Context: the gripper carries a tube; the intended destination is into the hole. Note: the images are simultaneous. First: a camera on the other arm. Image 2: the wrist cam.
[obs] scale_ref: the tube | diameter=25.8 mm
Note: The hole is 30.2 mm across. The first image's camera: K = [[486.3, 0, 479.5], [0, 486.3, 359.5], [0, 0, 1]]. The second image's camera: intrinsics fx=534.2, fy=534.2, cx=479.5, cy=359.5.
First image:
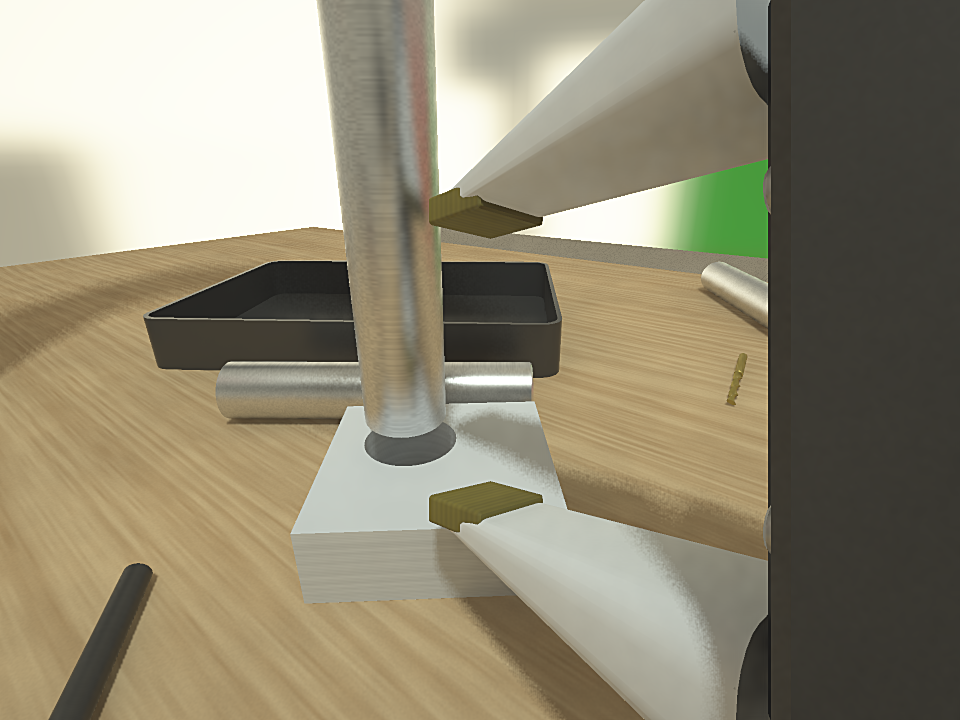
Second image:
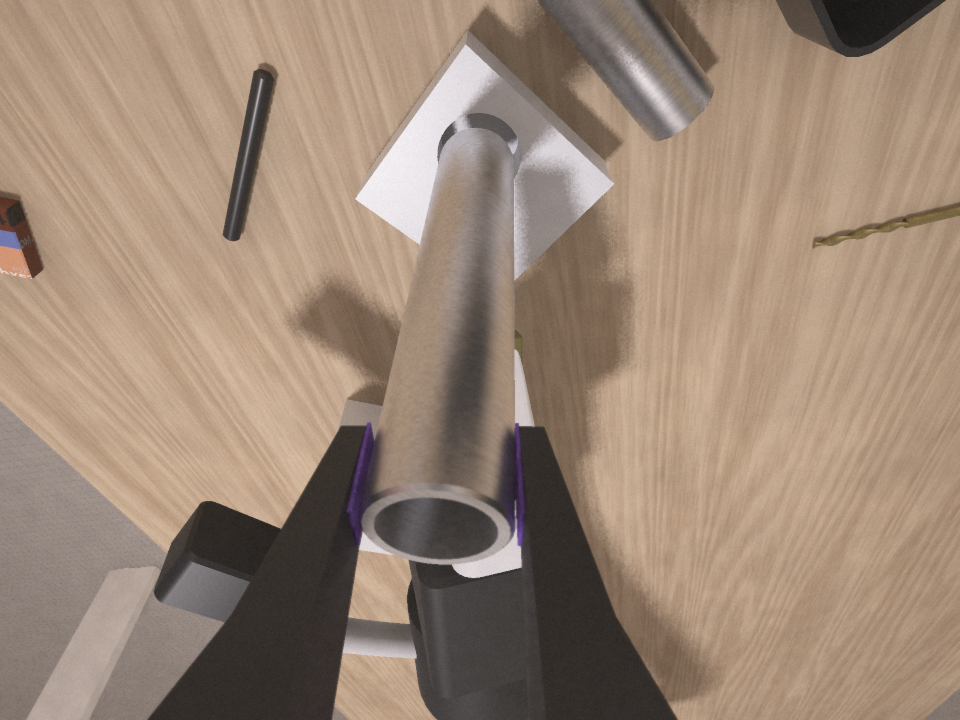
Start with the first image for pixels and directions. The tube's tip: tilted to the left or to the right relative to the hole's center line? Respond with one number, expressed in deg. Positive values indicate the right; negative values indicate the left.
0

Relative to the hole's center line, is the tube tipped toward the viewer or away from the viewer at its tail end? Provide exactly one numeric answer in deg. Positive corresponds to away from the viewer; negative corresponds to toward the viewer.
-4
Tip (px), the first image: x=405, y=414
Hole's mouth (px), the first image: x=410, y=439
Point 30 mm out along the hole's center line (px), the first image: x=404, y=355
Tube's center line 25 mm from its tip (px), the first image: x=400, y=344
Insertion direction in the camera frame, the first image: [0.01, 0.92, 0.39]
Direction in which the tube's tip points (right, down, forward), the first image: [-0.01, 0.90, 0.44]
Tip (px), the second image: x=476, y=165
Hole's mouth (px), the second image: x=479, y=157
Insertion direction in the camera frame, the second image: [0.01, -0.66, 0.75]
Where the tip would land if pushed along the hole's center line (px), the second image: x=477, y=155
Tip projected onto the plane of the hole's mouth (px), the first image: x=407, y=439
